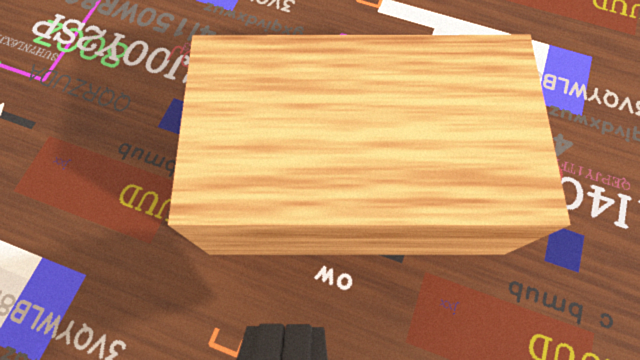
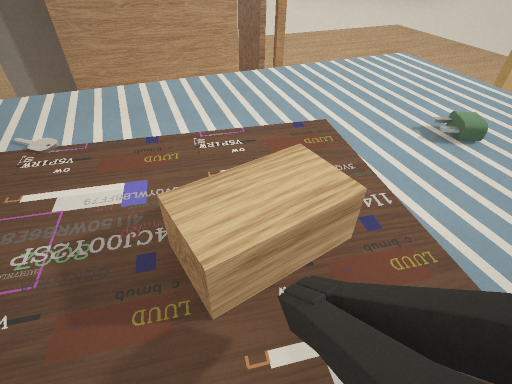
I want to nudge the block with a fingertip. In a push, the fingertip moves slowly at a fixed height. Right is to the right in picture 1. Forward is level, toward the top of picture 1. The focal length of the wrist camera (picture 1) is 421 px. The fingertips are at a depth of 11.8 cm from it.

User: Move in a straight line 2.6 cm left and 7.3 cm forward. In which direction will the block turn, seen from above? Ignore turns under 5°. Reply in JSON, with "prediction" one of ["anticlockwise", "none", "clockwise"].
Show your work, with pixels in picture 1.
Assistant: The push goes from [286, 348] to [214, 116].
In picture 1, it goes mostly up.
The center of mass is at [358, 152]. Projected to the push's height, it's at [361, 139].
The push's line passes left of the center of mass.
Pushing up, left of the center of mass, turns it clockwise.
Answer: {"prediction": "clockwise"}

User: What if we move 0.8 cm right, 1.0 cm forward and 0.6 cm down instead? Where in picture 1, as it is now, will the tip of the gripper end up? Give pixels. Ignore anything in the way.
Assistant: [316, 314]

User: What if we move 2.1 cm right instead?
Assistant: [362, 348]
